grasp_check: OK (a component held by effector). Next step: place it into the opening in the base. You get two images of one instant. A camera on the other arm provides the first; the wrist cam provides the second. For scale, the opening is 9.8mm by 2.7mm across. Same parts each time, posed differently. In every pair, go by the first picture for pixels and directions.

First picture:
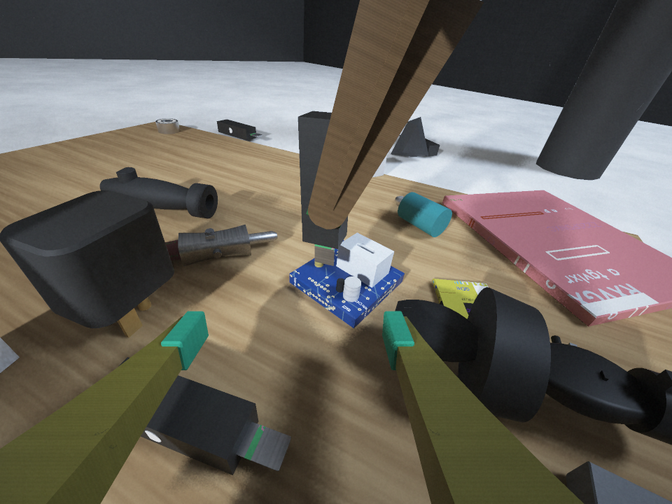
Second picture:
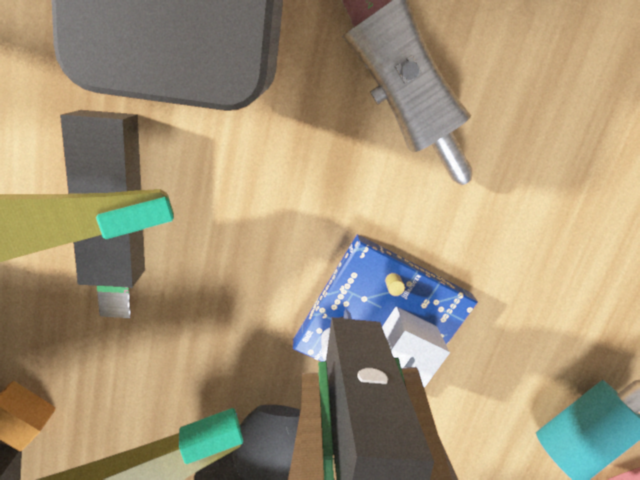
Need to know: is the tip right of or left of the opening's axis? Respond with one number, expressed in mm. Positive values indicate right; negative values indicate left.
-17

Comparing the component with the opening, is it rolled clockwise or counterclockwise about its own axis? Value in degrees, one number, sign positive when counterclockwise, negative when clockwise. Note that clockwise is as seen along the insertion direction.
21

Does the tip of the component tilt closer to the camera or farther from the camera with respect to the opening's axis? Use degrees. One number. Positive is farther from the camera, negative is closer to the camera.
-2

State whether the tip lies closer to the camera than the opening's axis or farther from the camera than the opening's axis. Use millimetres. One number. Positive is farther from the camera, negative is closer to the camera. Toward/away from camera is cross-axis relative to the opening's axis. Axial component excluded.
-16
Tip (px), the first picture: [324, 262]
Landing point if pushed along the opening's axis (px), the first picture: [324, 263]

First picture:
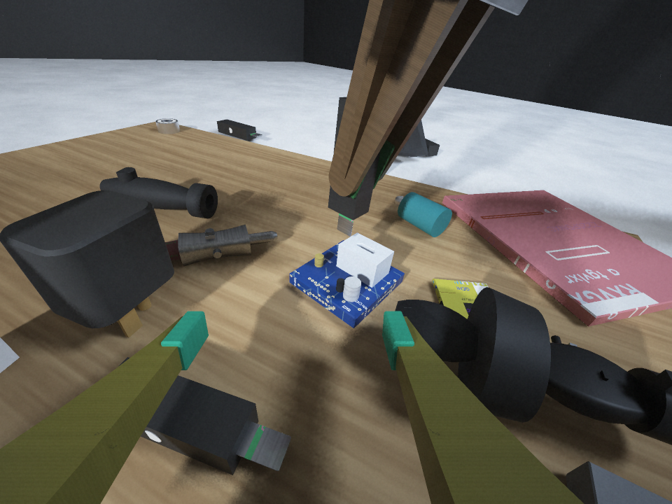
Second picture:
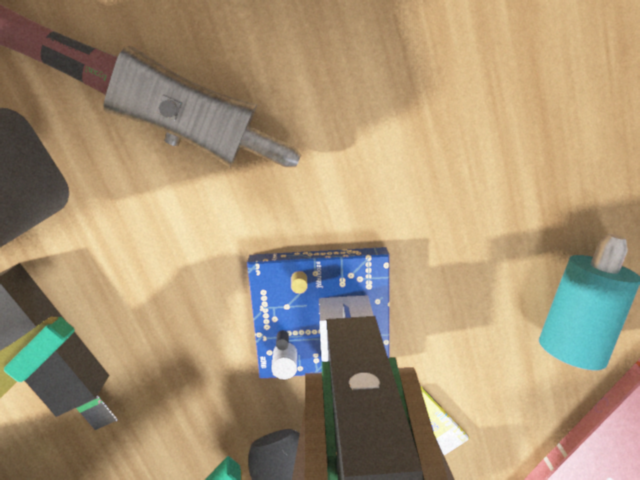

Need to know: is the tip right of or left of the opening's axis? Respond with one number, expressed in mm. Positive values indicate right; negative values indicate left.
-11

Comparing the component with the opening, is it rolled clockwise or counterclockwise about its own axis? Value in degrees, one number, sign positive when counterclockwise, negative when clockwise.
0

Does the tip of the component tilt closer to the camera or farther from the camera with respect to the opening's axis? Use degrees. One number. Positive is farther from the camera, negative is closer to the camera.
0

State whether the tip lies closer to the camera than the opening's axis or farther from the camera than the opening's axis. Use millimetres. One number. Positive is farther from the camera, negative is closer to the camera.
7
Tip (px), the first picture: [344, 232]
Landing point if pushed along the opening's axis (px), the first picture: [344, 236]

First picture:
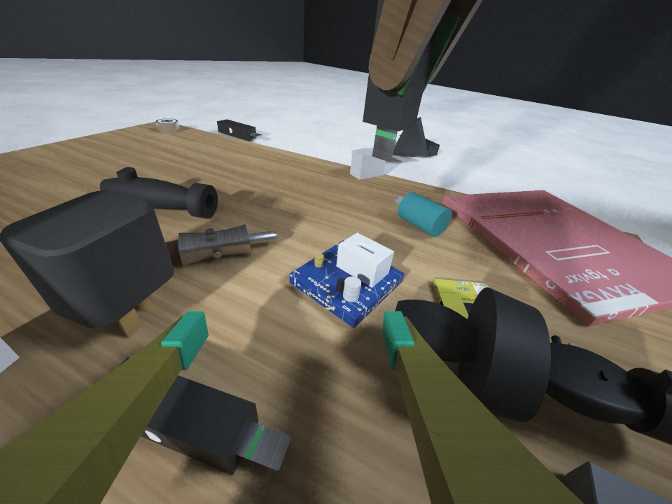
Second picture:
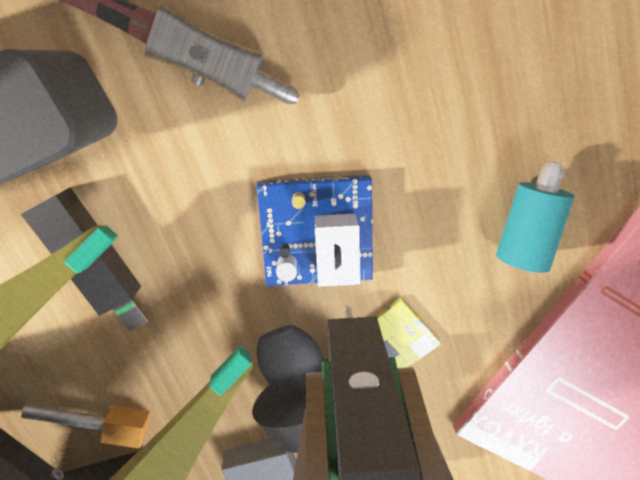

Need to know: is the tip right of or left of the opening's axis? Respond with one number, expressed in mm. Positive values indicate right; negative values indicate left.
0

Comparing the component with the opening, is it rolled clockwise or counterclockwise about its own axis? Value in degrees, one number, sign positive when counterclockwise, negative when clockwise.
0

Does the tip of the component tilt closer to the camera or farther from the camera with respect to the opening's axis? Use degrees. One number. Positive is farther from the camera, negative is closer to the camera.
0

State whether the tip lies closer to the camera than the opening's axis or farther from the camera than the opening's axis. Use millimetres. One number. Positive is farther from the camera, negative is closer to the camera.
0
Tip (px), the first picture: [382, 159]
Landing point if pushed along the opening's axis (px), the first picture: [366, 247]

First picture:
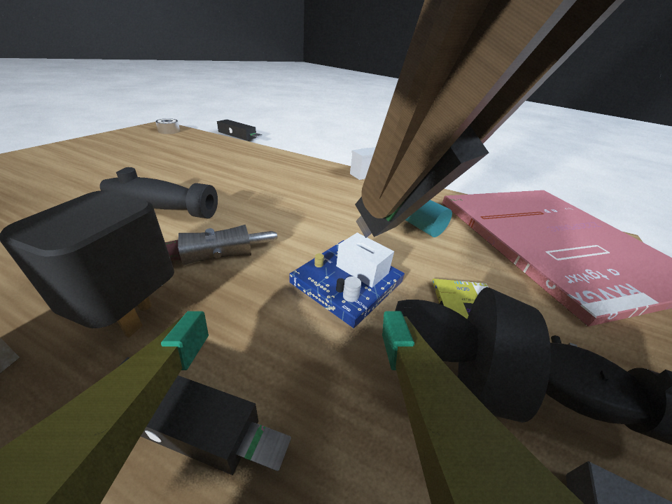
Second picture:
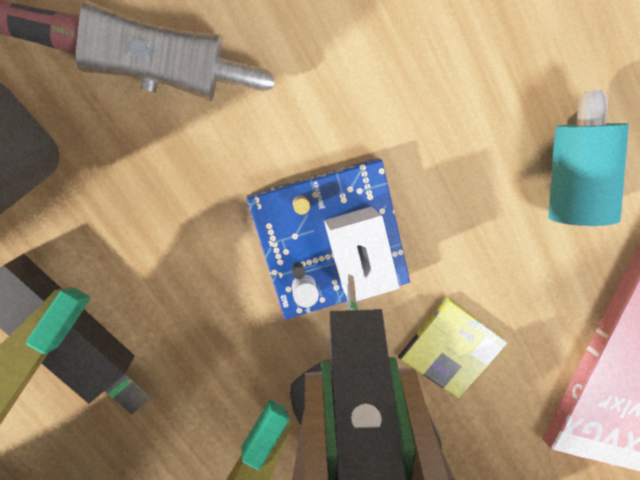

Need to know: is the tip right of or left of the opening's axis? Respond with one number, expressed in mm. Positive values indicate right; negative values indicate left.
-3

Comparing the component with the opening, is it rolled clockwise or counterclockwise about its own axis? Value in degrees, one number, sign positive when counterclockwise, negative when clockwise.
-12

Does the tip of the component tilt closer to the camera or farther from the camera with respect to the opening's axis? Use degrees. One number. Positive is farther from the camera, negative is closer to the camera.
28

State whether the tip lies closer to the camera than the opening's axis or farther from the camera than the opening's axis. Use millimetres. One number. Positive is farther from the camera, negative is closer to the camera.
-6
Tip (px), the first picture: [362, 229]
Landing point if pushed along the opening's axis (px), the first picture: [358, 253]
